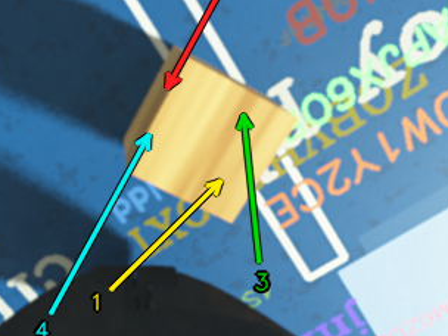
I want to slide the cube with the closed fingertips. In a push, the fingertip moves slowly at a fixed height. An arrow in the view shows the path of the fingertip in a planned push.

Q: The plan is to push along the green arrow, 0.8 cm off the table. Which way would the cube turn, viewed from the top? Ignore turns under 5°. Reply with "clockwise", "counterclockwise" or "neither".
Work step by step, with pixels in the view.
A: The push goes from [259, 261] to [243, 115].
In the view, it goes mostly up.
The center of mass is at [201, 130].
The push's line passes right of the center of mass.
Pushing up, right of the center of mass, turns it counterclockwise.
Answer: counterclockwise
